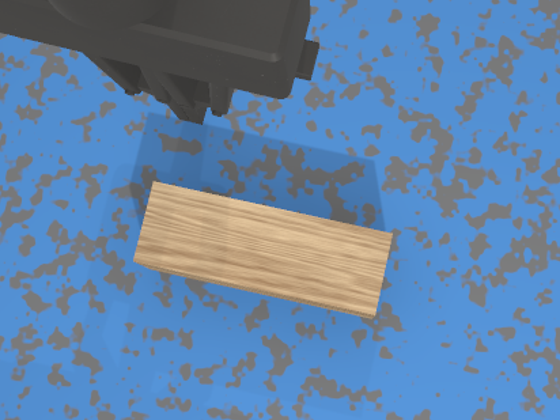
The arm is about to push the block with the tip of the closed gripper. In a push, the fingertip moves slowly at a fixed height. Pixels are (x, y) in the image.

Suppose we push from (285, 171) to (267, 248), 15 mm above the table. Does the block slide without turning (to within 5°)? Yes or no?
Yes
